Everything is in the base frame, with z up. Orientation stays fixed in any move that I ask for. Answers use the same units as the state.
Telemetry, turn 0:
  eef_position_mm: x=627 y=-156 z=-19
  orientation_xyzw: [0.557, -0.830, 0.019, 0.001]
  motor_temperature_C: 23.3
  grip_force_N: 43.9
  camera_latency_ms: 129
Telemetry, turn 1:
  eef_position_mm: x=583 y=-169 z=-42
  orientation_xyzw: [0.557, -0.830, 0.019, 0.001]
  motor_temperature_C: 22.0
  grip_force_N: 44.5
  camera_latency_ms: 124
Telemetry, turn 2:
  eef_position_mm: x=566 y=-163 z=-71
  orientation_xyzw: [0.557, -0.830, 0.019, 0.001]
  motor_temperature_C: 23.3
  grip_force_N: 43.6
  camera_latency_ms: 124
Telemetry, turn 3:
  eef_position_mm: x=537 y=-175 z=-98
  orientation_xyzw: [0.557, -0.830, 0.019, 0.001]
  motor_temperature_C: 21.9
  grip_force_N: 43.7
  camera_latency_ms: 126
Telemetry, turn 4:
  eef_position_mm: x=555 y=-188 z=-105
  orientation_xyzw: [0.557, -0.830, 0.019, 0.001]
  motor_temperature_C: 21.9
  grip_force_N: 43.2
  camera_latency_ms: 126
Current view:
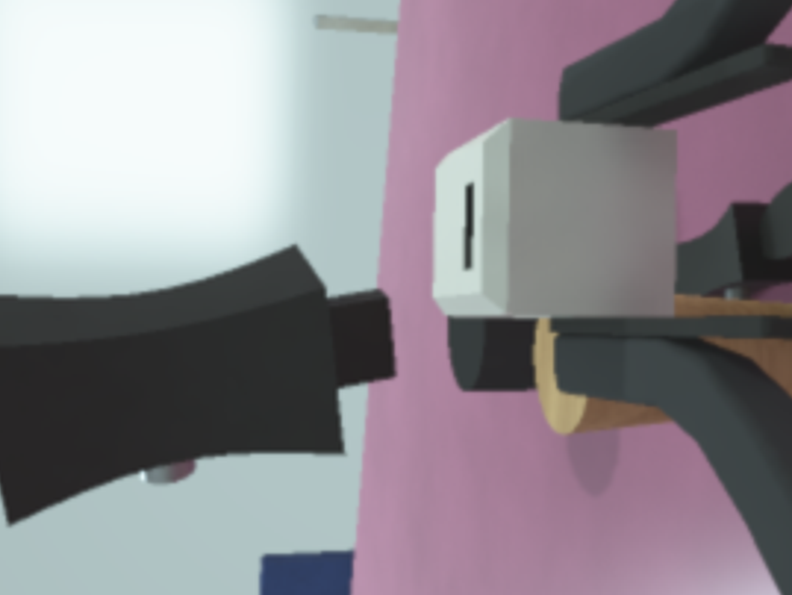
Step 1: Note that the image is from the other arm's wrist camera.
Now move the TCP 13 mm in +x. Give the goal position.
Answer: x=568 y=-188 z=-105
